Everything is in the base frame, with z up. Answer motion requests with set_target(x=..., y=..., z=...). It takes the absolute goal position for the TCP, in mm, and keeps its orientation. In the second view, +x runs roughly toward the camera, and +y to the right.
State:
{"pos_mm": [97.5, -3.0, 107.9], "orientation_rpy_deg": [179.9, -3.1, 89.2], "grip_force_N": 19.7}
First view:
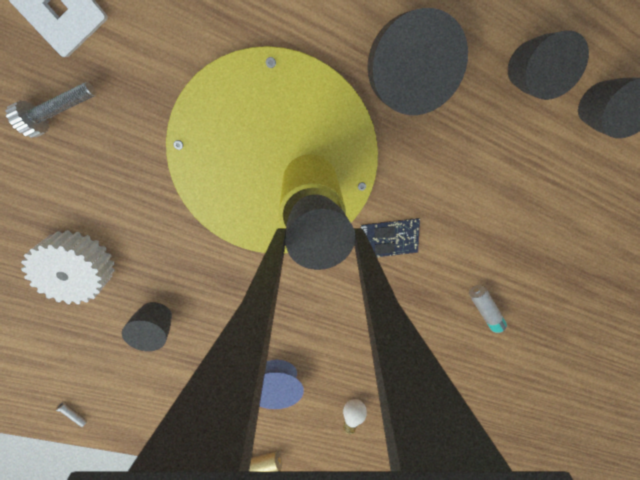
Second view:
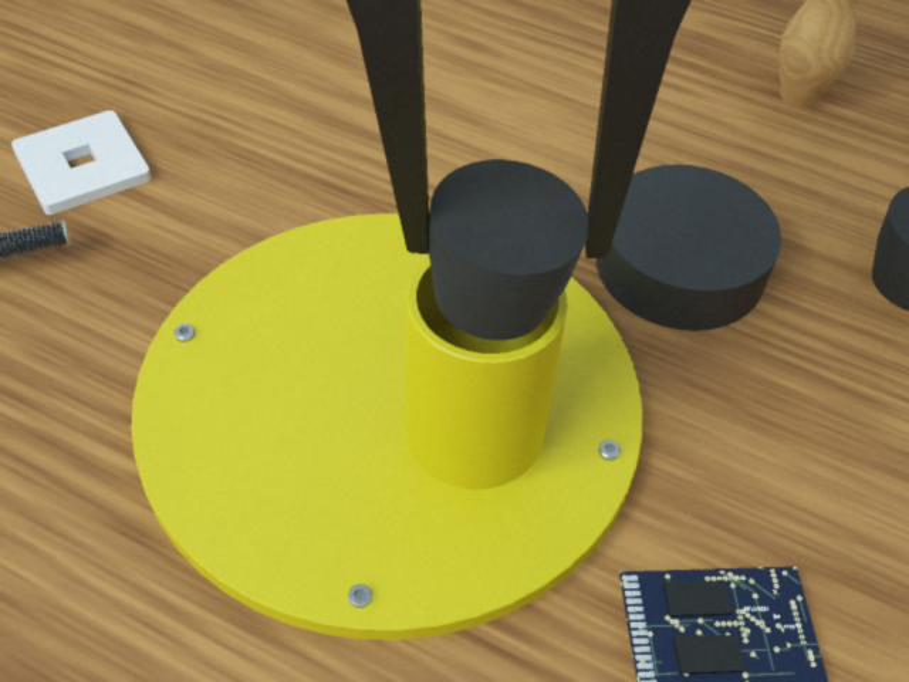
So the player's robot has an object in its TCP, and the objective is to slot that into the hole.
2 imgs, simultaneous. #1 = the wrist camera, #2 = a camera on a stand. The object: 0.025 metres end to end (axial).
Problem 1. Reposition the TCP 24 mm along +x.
set_target(x=121.5, y=-3.0, z=107.9)

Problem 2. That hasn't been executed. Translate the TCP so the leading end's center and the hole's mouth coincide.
set_target(x=97.4, y=-4.0, z=106.8)
